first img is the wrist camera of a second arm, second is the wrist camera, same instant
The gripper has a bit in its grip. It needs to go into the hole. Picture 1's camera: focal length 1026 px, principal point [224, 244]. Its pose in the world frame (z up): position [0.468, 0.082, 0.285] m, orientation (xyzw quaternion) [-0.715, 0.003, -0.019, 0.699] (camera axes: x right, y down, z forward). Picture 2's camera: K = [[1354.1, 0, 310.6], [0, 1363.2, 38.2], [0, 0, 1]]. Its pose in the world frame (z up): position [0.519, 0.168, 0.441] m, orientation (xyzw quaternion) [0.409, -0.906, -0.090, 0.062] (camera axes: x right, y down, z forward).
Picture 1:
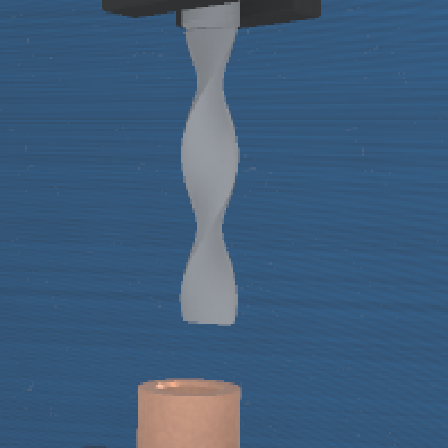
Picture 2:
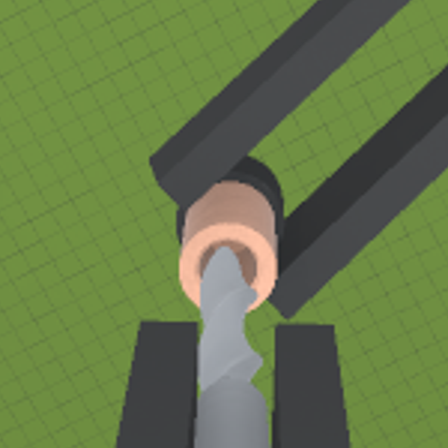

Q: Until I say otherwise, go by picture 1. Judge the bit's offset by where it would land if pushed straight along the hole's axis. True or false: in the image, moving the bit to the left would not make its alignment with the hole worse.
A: True
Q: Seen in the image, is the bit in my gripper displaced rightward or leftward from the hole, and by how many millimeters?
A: Rightward, 2 mm
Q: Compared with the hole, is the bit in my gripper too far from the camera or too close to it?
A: It's too close to the camera.
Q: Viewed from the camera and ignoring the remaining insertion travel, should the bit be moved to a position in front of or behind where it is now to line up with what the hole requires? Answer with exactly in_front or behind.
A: behind
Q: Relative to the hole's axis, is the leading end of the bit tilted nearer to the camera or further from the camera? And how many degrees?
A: 1.1° further
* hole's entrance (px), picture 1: [189, 387]
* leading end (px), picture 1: [208, 321]
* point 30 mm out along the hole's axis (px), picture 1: [194, 162]
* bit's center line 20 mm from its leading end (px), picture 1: [209, 169]
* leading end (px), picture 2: [228, 272]
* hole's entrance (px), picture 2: [227, 270]
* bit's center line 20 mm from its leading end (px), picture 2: [229, 336]
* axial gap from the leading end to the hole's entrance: 9 mm
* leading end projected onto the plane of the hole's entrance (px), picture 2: [229, 247]
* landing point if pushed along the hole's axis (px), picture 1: [207, 390]
